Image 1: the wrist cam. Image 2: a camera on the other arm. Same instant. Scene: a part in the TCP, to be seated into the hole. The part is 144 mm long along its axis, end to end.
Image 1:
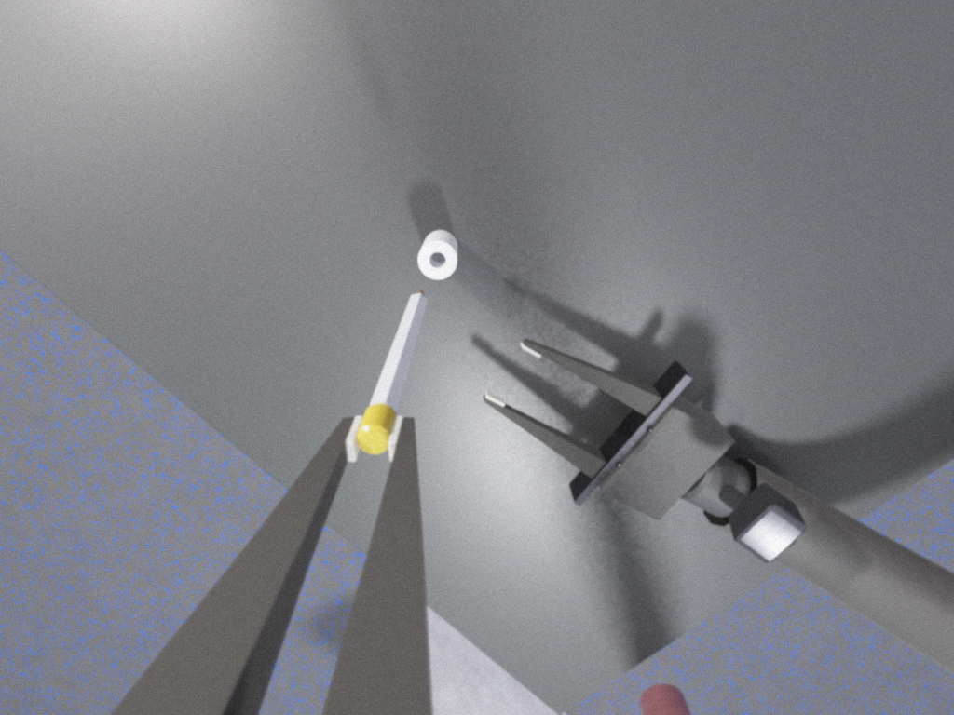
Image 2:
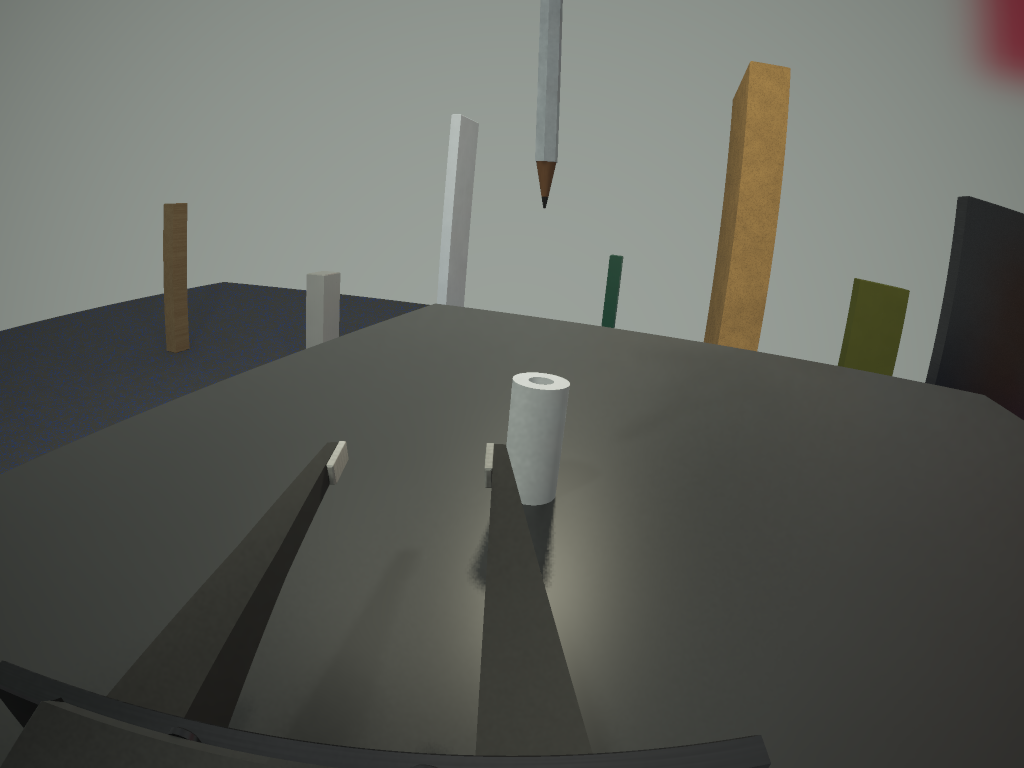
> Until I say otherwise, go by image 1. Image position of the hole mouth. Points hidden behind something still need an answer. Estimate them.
[437, 260]

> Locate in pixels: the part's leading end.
[421, 291]

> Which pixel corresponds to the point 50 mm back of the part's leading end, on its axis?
[410, 324]

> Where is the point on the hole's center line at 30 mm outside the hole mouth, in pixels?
[435, 269]

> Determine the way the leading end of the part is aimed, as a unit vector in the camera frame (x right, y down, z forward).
[0.00, -0.38, 0.92]

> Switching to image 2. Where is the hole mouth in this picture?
[541, 380]

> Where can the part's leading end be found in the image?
[544, 208]

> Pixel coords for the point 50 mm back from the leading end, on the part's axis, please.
[549, 83]

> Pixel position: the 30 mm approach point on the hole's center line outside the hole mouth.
[549, 308]

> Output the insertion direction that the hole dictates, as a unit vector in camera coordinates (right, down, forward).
[-0.09, 0.95, 0.29]

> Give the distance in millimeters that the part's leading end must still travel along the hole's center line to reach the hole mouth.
69 mm

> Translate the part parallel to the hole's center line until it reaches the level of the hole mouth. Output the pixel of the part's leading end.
[527, 378]

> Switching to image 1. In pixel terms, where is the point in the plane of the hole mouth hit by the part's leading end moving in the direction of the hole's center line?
[429, 265]

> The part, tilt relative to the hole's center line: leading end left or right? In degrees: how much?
Right, 1.2°

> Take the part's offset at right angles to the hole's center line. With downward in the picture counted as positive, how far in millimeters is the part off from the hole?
+3 mm

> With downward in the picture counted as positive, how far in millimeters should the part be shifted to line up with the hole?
-3 mm

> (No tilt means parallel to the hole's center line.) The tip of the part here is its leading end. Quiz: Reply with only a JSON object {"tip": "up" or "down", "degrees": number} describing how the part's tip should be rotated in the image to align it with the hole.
{"tip": "down", "degrees": 3.0}

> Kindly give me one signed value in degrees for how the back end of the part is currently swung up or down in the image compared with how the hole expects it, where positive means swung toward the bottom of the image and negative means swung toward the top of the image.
+3.0°
